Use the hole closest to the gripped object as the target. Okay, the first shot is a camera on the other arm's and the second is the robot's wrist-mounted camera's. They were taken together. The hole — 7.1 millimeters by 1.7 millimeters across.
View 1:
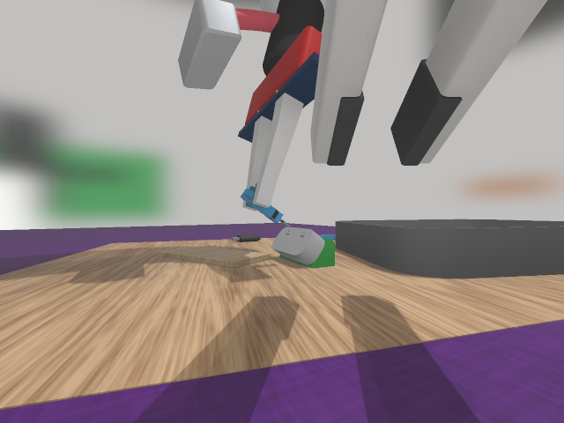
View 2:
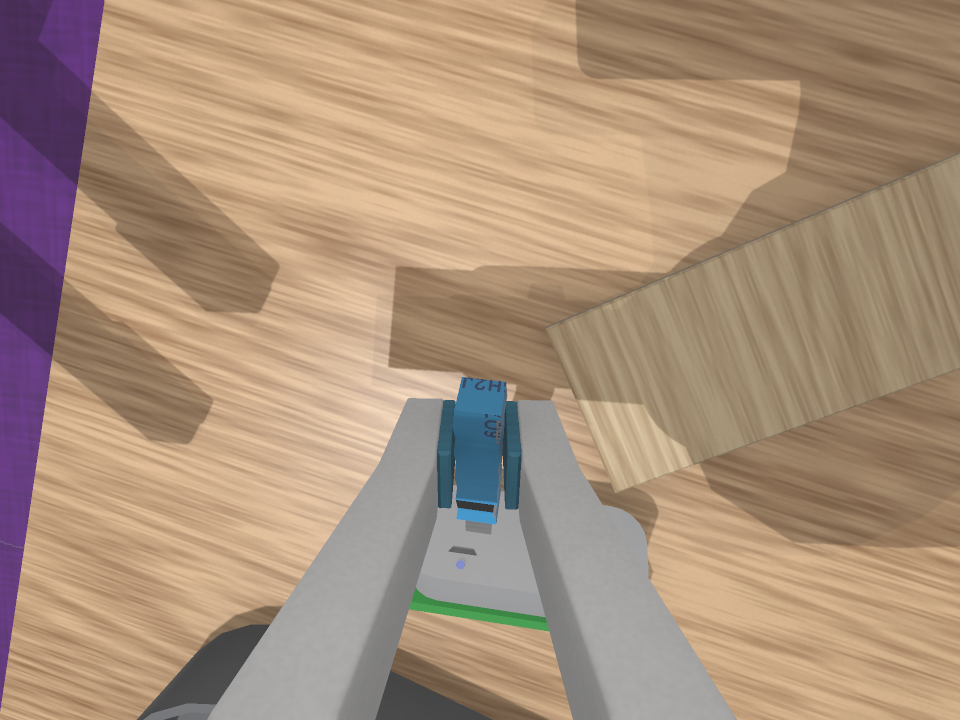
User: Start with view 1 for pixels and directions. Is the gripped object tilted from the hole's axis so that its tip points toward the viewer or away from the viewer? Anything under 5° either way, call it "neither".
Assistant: neither

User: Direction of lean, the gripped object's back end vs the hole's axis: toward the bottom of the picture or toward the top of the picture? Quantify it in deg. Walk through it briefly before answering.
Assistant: Tip at (289, 226)
30 mm back along its center line: (260, 204)
If it were straight, that would be at (260, 204)
The difference has a component of 0.8 px toward the bottom of the picture
At about 1.31 px/mm, that's 0.8 / 1.31 = 0.6 mm
Its back end leans asin(0.6 / 30) = 1° that way, so its tip points toward the top of the picture
=> 1° down

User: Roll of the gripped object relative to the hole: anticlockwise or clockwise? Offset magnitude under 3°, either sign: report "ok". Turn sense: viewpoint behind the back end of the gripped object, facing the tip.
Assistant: ok

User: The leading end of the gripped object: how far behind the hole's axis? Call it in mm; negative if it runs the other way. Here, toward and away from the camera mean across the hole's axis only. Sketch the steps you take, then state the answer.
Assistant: View 1: tip at (289, 226), hole at (301, 236)
View 2: tip at (478, 530), hole at (463, 550)
Let g be the gap along the axis, d the offset away from view 1's camera, and s the offset downward in view 1
s ≈ 0.3 mm
In view 1 it looks 12.7 mm out along the axis: 0.89 g + 0.45 d = 12.7
In view 2 it looks 3.6 mm across the axis (right is positive): 0.9 d + 0.43 s = 3.6
Solving: g = 12.3 mm, d = 3.9 mm
=> 3.9

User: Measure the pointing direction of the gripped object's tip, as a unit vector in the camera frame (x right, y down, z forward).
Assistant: [0.74, 0.57, 0.36]

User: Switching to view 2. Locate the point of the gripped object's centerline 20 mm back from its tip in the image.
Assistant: (479, 481)

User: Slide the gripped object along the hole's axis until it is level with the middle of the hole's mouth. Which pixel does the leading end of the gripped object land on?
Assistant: (478, 555)

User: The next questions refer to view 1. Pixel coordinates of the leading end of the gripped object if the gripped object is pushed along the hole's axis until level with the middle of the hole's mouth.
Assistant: (299, 235)
